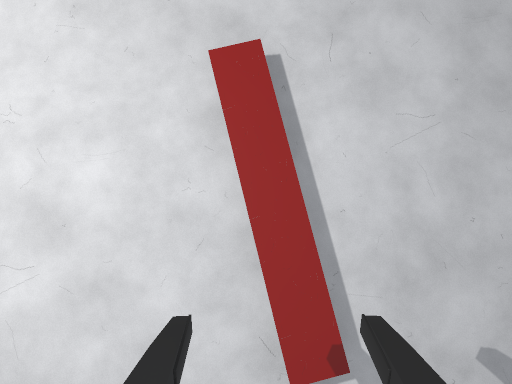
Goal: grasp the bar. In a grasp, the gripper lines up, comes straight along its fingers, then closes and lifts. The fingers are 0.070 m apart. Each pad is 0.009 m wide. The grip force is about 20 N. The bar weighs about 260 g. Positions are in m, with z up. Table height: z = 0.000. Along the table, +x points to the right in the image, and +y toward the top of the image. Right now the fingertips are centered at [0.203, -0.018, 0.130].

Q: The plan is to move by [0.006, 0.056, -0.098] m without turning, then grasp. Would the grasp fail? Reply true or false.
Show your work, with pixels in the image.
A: Open fingertips: [226, 208] and [322, 208]
Their height above the table: 0.031 m
Way in: clear.
Between the pads: nothing. They close 0.004 m short of it.
Answer: true

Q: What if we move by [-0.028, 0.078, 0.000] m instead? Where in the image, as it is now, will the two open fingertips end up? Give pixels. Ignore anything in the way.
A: [132, 141] and [290, 141]

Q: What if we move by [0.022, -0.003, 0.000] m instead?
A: [245, 331] and [414, 330]

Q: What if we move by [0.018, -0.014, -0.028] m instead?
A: [237, 337] and [379, 337]
